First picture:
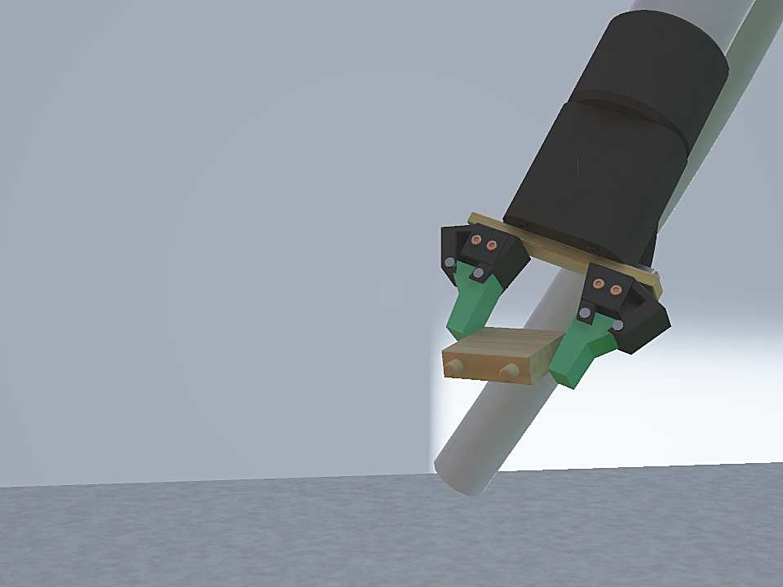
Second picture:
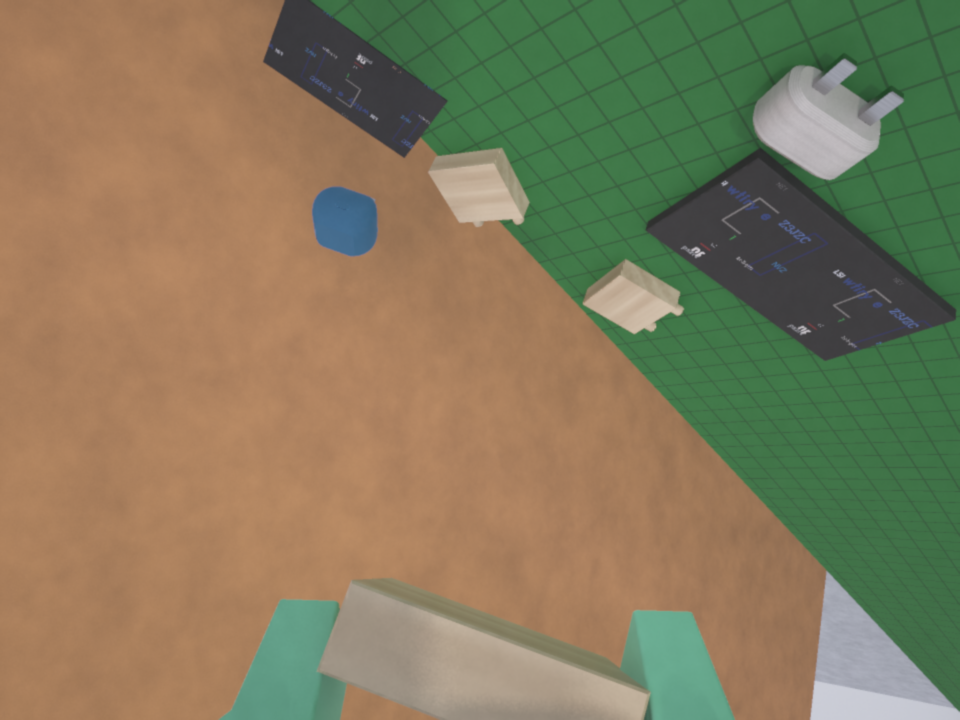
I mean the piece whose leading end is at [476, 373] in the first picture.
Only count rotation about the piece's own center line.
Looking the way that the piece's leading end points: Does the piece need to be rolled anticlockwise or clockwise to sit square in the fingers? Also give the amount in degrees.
anticlockwise, 18°
